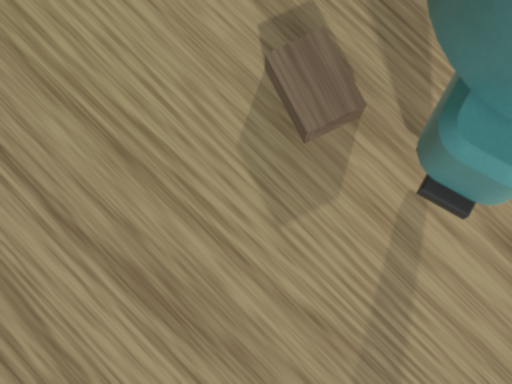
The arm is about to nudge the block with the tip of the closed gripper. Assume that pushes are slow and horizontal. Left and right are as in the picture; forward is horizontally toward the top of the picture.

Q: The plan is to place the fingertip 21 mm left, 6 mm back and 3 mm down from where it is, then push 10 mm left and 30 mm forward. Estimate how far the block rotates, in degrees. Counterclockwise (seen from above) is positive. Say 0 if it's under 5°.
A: 26
